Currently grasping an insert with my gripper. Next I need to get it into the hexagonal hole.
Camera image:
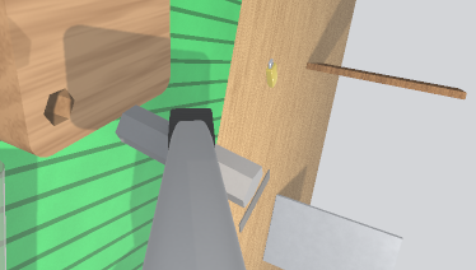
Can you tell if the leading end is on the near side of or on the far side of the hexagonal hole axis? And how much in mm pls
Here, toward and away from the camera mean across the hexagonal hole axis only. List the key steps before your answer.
Leading end at (128, 123), hexagonal hole at (59, 107)
Gap along the axis ≈ 22.6 mm
Pushed straight in, it lands at (74, 105)
Its miss has a component of 12.9 px to the far side
Scale that way ≈ 2.32 px/mm
Offset = 12.9 / 2.32 = 5.6 mm
Answer: 5.6 mm to the far side
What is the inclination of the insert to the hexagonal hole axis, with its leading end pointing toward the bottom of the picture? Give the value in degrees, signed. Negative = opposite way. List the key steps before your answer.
Leading end at (128, 123)
30 mm back along its center line: (214, 167)
If it were straight, that would be at (217, 151)
The difference has a component of 16.2 px toward the bottom of the picture
At about 3.77 px/mm, that's 16.2 / 3.77 = 4.3 mm
Its back end leans asin(4.3 / 30) = 8° that way, so its leading end points toward the top of the picture
Answer: -8
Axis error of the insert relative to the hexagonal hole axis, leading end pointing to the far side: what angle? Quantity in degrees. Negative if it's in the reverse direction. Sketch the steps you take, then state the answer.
If it were straight, the insert would be seen about 54° from end-on
It's seen about 60° from end-on
Its back end leans 60 - 54 = 6° to the far side, so its leading end points to the near side
Answer: -6
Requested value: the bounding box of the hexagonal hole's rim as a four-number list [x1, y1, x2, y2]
[44, 88, 74, 125]
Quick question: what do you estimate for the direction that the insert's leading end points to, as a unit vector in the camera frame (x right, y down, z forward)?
[-0.85, -0.38, 0.37]
